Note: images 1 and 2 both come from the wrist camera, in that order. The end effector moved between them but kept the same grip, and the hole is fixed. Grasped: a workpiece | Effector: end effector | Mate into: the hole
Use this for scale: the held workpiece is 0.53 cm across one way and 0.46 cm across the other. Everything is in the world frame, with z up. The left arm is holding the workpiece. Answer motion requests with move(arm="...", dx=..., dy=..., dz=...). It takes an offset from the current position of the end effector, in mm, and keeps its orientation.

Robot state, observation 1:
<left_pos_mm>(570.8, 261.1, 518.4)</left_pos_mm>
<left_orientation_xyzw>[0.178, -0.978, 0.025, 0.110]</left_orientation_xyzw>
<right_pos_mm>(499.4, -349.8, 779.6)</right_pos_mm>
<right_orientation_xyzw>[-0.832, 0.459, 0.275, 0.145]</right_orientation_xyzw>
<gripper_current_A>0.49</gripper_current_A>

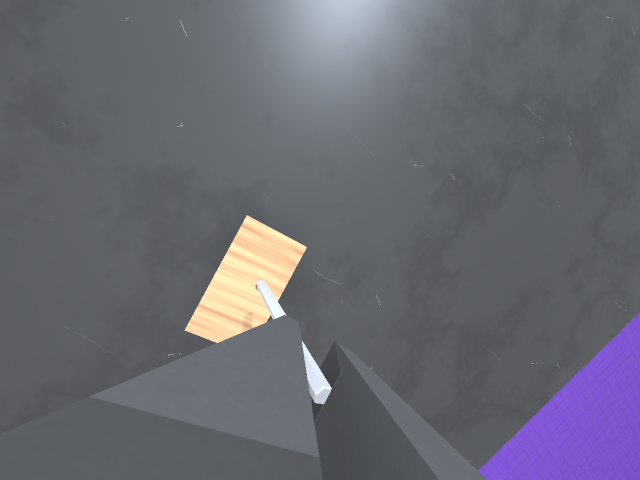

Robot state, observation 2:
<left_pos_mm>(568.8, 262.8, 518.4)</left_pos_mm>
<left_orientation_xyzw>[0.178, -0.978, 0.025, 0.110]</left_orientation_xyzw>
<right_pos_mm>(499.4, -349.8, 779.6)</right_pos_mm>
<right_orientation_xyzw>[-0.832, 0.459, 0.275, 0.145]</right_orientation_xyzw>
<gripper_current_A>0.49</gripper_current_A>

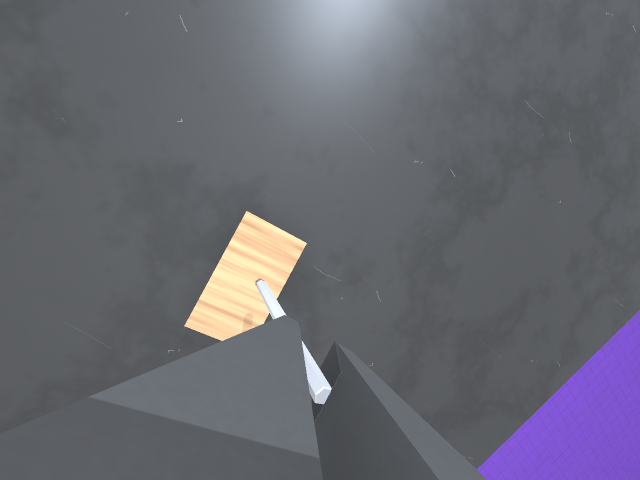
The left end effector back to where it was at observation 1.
move(arm="left", dx=2.0, dy=-1.7, dz=0.0)

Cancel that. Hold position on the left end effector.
move(arm="left", dx=0.0, dy=0.0, dz=0.0)
